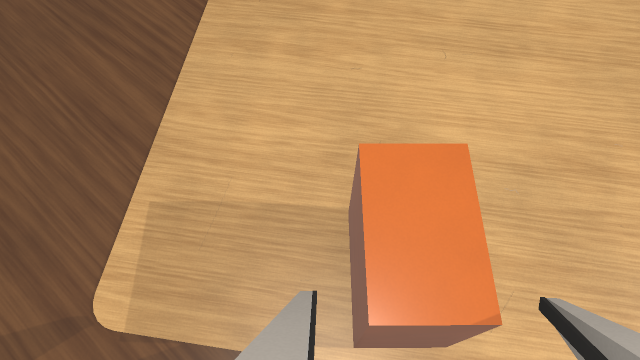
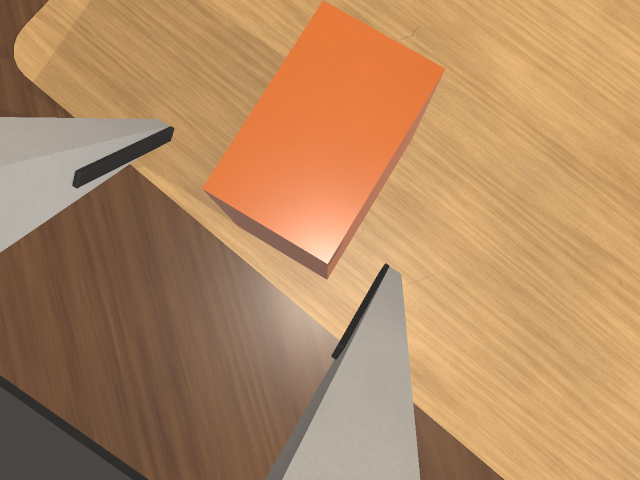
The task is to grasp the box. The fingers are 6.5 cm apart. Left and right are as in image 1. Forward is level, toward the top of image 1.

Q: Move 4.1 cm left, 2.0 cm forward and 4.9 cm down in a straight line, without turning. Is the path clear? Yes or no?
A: No
